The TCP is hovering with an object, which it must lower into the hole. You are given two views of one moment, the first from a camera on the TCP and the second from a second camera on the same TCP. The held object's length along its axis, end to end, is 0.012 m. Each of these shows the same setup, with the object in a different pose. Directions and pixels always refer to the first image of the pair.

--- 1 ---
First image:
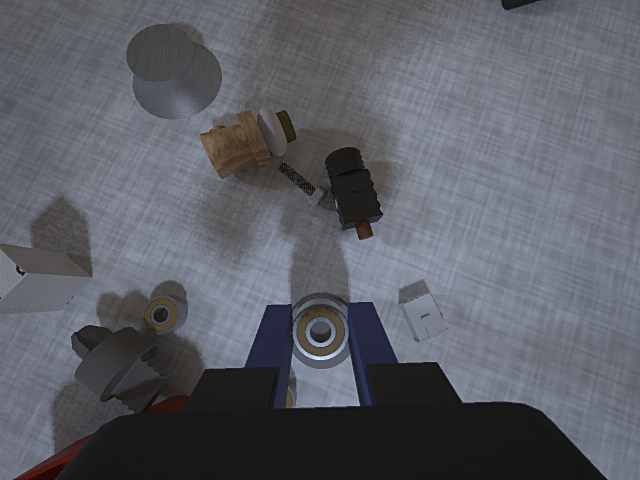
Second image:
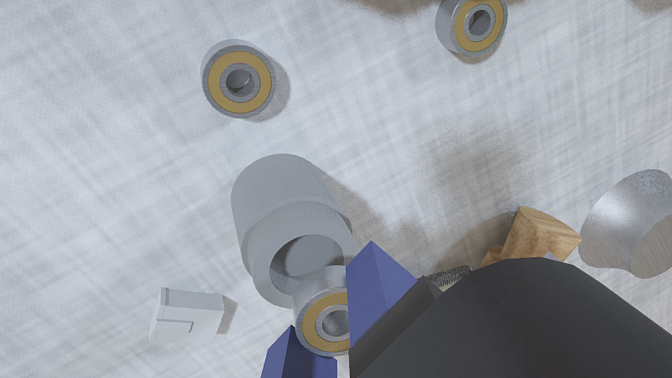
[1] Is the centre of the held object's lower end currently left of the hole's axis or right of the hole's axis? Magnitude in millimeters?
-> Left, 0.8 mm
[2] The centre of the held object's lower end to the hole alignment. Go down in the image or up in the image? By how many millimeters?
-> Down, 5.1 mm
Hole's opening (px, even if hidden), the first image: (321, 331)
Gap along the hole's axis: 14.7 mm

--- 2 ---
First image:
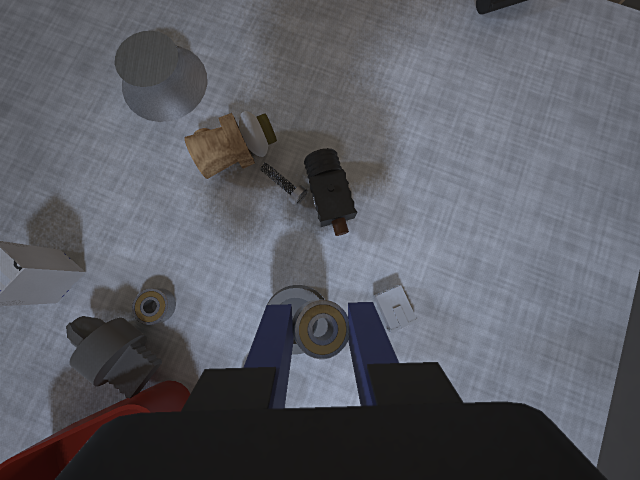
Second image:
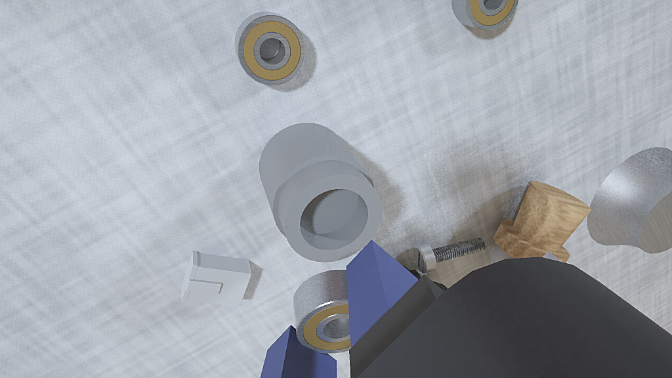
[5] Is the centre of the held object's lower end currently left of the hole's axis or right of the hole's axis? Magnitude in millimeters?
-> Right, 13.3 mm
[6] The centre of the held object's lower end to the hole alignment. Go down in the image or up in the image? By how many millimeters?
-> Down, 0.4 mm
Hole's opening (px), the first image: (295, 320)
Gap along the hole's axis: 28.9 mm

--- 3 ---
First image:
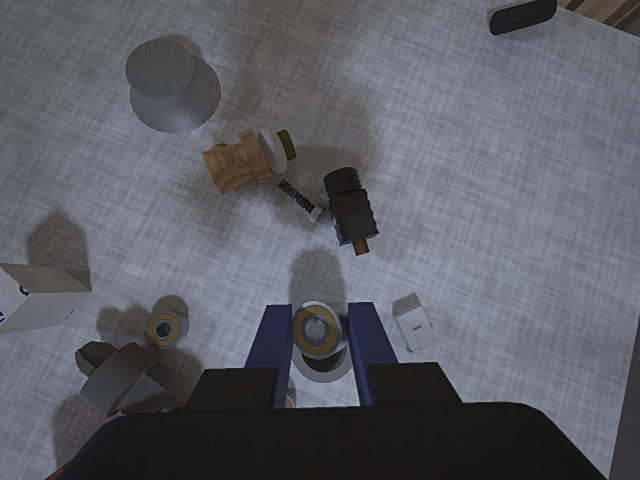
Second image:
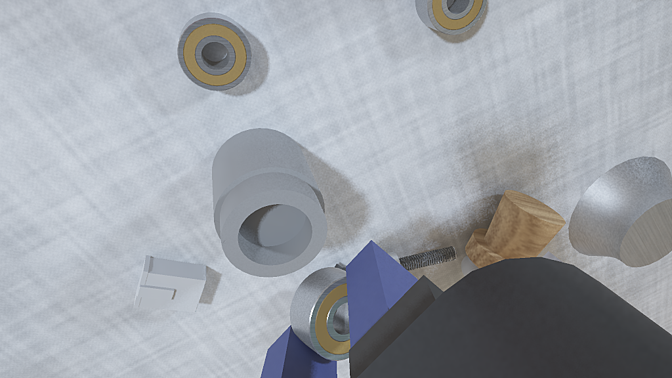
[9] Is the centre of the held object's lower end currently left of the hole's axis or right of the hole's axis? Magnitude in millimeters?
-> Left, 0.8 mm
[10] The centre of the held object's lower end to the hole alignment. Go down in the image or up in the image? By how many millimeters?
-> Down, 15.3 mm
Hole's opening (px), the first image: (323, 348)
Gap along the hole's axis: 27.2 mm

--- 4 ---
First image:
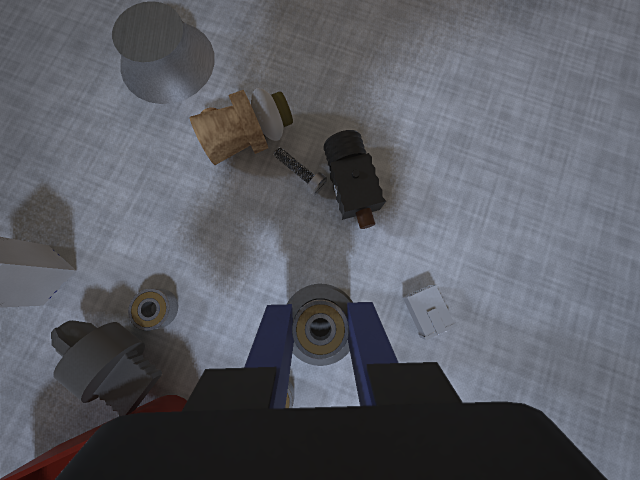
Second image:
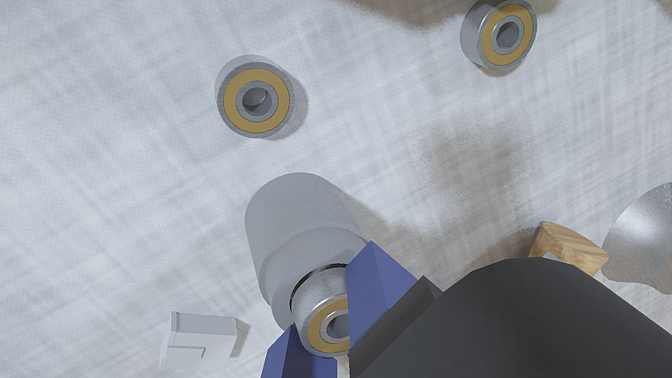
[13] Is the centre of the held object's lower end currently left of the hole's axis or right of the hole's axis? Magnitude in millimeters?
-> 0.0 mm
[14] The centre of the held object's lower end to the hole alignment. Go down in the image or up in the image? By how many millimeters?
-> Up, 0.2 mm
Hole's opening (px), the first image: (320, 325)
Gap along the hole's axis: 1.8 mm
